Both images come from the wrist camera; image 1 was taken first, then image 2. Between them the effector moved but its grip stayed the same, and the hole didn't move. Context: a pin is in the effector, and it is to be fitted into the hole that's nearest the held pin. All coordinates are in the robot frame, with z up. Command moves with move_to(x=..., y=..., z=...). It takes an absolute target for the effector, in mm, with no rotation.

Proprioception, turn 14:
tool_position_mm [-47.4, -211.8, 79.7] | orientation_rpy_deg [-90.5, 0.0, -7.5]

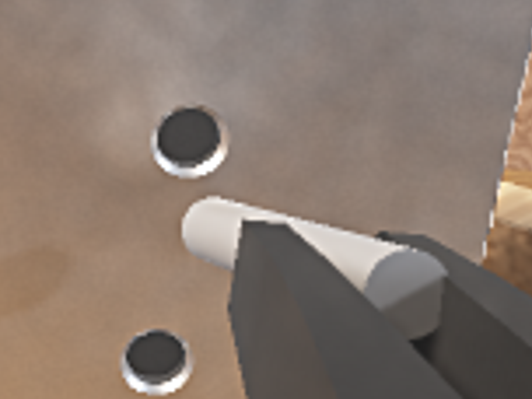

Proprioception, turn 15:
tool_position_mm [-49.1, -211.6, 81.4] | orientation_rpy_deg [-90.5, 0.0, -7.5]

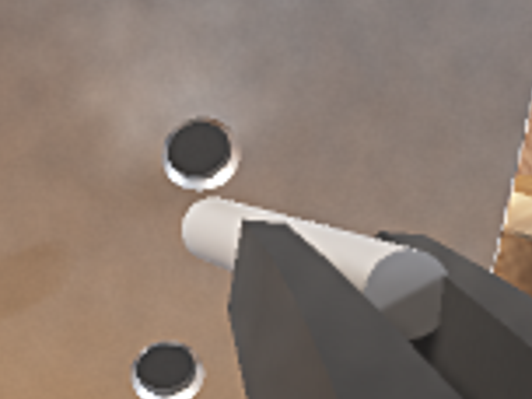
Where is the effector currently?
[-49.1, -211.6, 81.4]
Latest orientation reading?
[-90.5, 0.0, -7.5]
